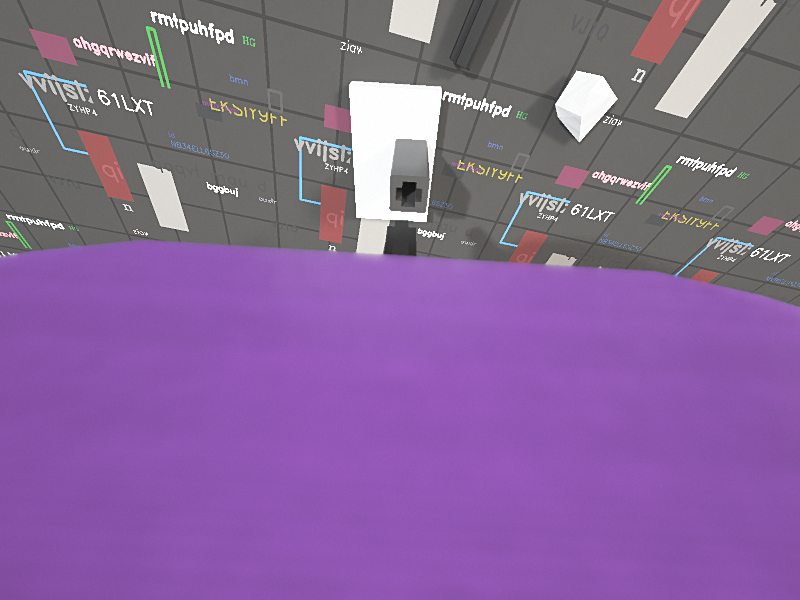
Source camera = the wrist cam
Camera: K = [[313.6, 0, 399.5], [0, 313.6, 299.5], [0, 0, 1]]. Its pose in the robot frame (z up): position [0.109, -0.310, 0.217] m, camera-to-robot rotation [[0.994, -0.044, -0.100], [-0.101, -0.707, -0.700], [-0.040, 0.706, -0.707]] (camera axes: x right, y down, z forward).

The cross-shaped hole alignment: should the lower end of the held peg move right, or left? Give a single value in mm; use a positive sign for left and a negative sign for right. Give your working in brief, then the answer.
Tip at (401, 232), cross-shaped hole at (408, 194)
Gap along the axis ≈ 38.1 mm
Pushed straight in, it lands at (404, 191)
Its miss has a component of 4.9 px left
Scale that way ≈ 1.94 px/mm
Offset = 4.9 / 1.94 = 2.5 mm
=> -2.5
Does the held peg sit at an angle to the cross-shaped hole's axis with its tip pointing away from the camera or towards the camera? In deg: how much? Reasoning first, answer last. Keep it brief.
If it were straight, the held peg would be seen about 33° from end-on
It's seen about 28° from end-on
Its tail end leans 33 - 28 = 5° towards the camera, so its tip points away from the camera
=> away, 5°
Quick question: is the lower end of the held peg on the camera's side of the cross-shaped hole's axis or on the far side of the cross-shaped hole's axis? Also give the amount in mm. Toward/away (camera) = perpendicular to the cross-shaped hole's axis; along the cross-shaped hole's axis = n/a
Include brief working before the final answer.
Tip at (401, 232), cross-shaped hole at (408, 194)
Gap along the axis ≈ 38.1 mm
Pushed straight in, it lands at (404, 191)
Its miss has a component of 3.4 px towards the camera
Scale that way ≈ 1.84 px/mm
Offset = 3.4 / 1.84 = 1.8 mm
=> camera's side, 1.8 mm
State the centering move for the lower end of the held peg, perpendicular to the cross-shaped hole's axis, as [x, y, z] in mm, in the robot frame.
[2.3, -2.2, 0.0]
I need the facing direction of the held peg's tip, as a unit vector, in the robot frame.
[-0.02, -0.08, -1.00]
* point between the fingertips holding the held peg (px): (398, 293)
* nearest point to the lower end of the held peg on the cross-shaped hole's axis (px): (407, 236)
